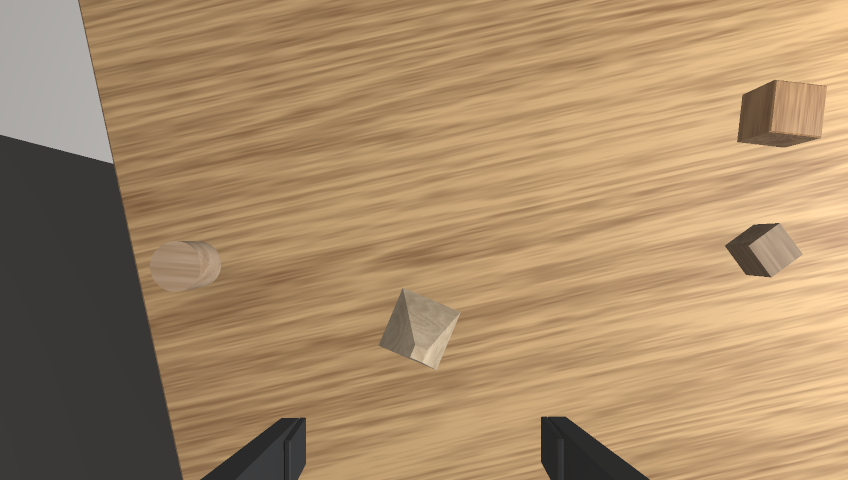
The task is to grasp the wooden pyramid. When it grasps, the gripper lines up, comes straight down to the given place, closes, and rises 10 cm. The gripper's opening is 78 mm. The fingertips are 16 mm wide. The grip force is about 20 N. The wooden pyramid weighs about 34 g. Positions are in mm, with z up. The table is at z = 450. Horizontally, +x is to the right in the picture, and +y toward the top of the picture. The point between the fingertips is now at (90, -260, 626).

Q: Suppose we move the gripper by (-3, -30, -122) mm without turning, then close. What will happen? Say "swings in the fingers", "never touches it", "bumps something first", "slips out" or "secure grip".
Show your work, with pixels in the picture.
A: Open fingertips: (351, 407) and (485, 406)
Their height above the table: 53 mm
Way in: clear.
Between the pads: nothing. They close 17 mm to the side of it.
Answer: never touches it

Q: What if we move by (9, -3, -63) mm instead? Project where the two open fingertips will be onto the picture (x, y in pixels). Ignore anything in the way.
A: (358, 392) and (527, 391)

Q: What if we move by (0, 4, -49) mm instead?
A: (332, 386) and (513, 385)

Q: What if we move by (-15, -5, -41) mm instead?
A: (293, 413) and (480, 412)

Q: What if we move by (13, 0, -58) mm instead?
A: (365, 388) and (537, 388)
